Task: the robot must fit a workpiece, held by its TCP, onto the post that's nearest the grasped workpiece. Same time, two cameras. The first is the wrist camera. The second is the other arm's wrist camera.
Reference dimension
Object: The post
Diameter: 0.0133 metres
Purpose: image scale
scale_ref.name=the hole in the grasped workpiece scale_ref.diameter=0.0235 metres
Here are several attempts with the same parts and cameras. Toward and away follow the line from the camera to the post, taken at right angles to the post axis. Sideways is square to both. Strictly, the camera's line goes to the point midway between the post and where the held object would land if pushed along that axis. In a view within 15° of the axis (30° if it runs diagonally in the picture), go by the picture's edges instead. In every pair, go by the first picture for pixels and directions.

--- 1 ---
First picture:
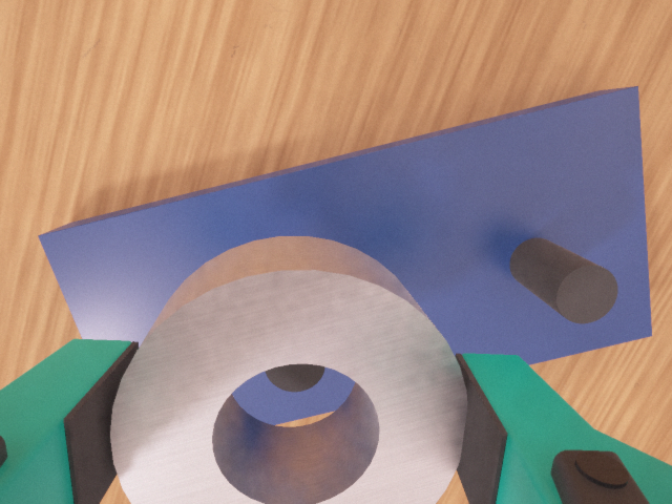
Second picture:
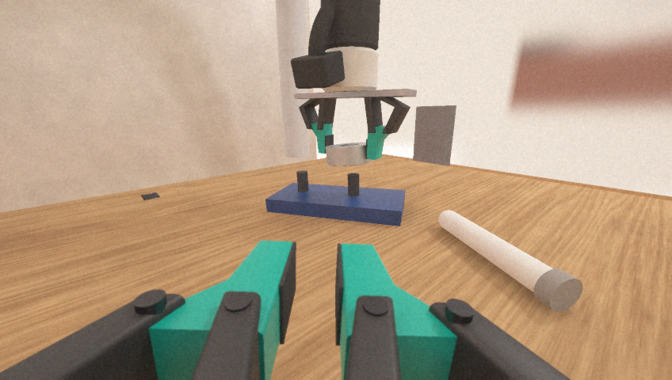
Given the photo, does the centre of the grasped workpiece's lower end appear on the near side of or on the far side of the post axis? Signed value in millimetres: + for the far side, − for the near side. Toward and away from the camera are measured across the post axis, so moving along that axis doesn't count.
-7.8
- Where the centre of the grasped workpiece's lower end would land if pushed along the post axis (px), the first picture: (296, 331)
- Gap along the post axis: 15.9 mm

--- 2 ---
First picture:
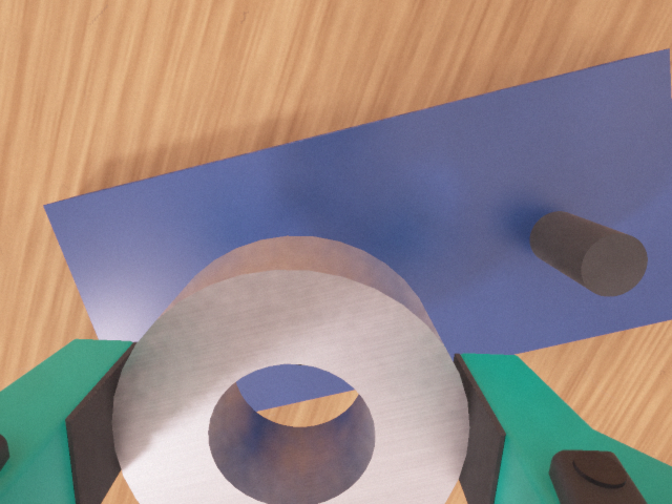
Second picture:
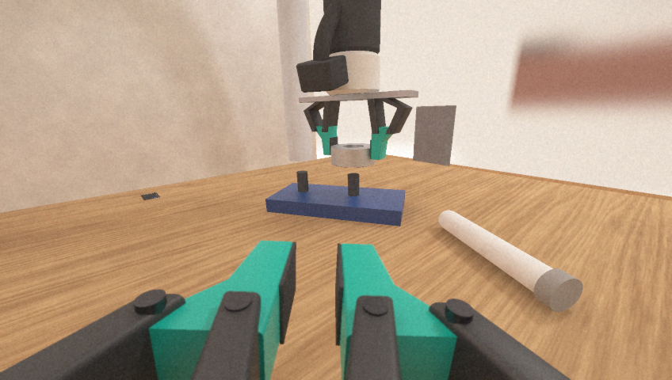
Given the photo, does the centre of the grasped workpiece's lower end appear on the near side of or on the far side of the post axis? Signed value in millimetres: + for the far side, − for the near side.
0.0
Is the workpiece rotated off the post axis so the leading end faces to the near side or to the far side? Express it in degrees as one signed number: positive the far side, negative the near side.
0
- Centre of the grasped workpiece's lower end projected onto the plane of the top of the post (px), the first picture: (303, 336)
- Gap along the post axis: 13.6 mm

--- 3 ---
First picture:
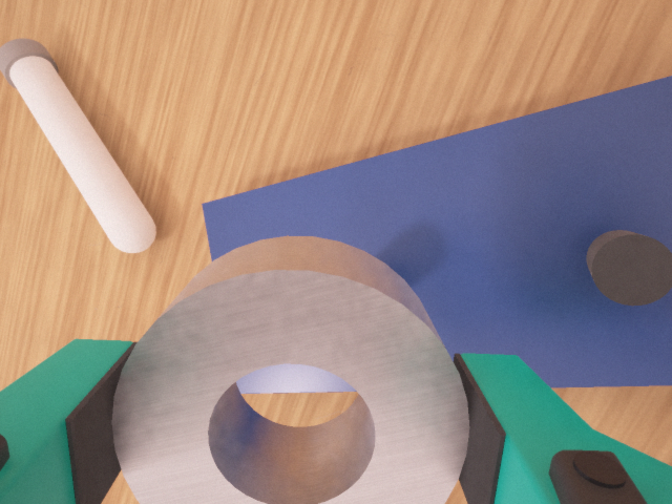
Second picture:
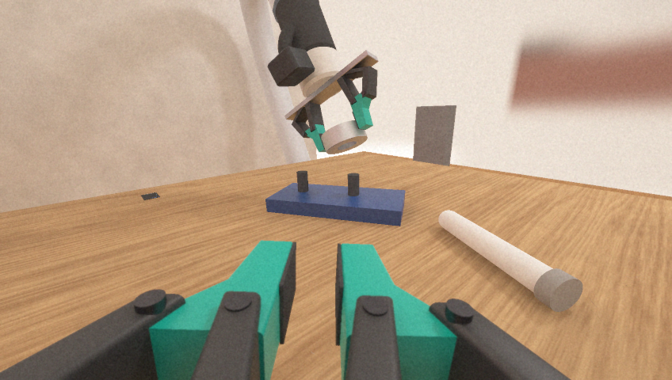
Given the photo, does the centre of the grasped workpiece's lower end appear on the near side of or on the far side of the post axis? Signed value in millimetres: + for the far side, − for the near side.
-6.4
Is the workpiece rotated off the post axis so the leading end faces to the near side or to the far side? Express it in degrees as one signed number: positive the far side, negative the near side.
19
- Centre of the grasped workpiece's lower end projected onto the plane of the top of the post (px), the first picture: (366, 330)
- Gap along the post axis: 31.4 mm

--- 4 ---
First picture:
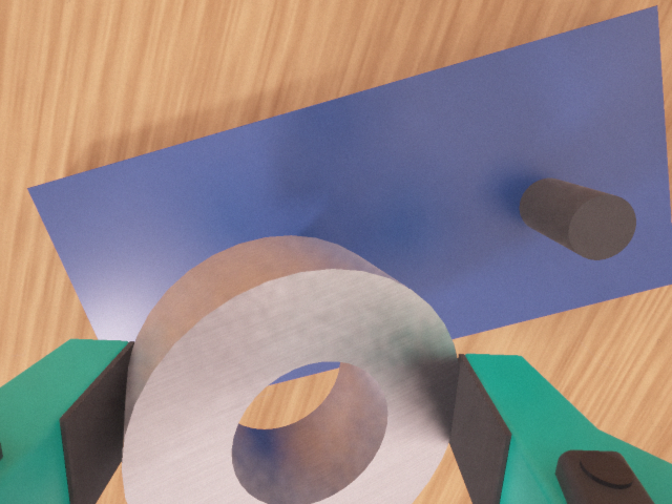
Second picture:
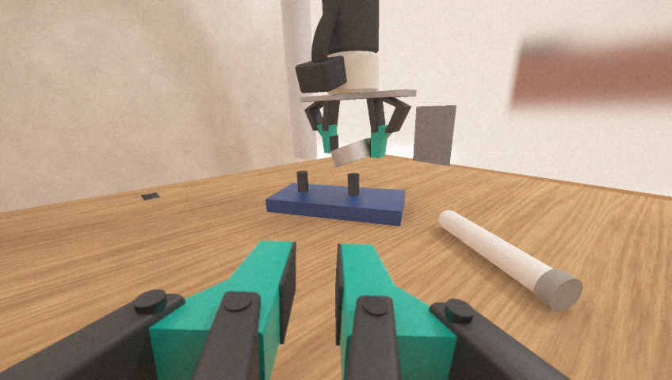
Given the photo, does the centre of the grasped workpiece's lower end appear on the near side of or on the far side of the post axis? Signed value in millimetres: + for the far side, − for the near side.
5.2
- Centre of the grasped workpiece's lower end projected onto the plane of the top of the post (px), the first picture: (286, 332)
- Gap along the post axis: 15.2 mm
